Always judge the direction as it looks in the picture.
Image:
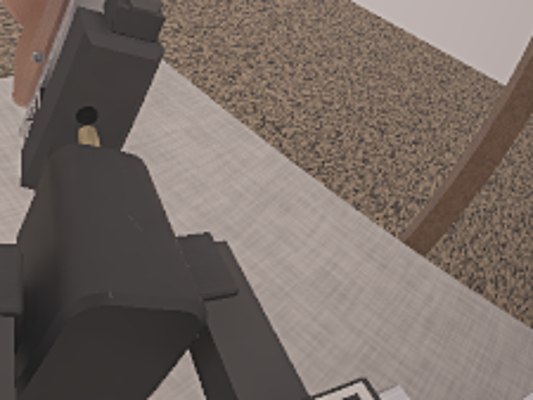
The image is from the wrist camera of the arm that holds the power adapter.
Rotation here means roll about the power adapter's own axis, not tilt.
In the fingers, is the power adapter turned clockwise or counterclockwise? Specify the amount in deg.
Clockwise, 15 deg
